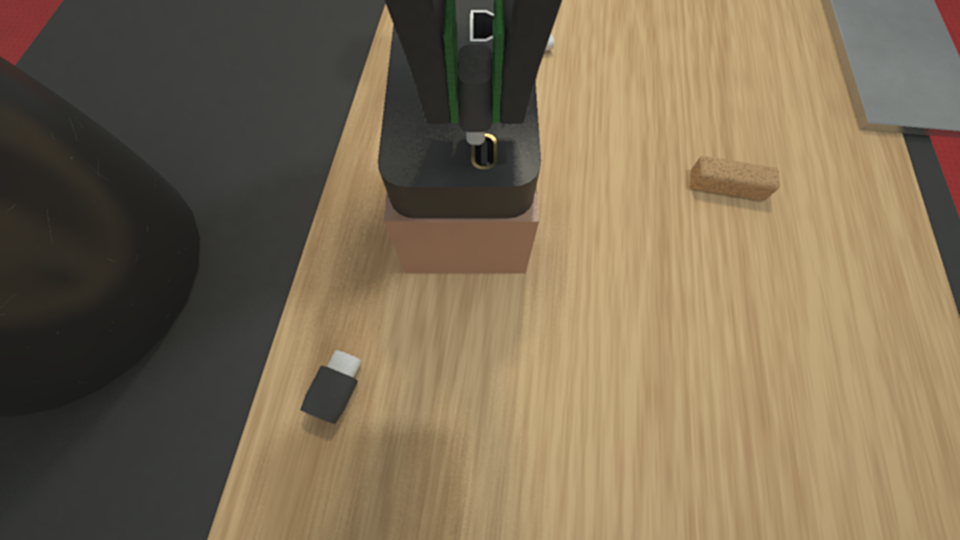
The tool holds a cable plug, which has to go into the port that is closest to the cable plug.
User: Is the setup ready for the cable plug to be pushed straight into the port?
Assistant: No. Move the cable plug 2.9 mm to the right and 5.2 mm toward the viewer. Then slide it straight in.

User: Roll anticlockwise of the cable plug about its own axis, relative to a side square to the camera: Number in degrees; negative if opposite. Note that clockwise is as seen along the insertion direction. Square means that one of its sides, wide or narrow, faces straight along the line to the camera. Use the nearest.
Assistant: -0.8

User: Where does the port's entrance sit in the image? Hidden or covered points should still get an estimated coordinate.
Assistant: (484, 151)

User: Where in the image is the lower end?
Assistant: (475, 130)

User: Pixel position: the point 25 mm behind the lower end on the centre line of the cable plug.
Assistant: (474, 69)

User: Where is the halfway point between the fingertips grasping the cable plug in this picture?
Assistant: (475, 94)

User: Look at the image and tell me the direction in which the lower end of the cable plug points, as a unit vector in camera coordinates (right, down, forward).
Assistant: [0.00, 0.39, 0.92]

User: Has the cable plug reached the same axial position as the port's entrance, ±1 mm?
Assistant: no

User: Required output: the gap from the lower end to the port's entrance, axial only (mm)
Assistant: 4.3 mm

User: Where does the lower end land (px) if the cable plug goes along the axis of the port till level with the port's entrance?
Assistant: (475, 139)
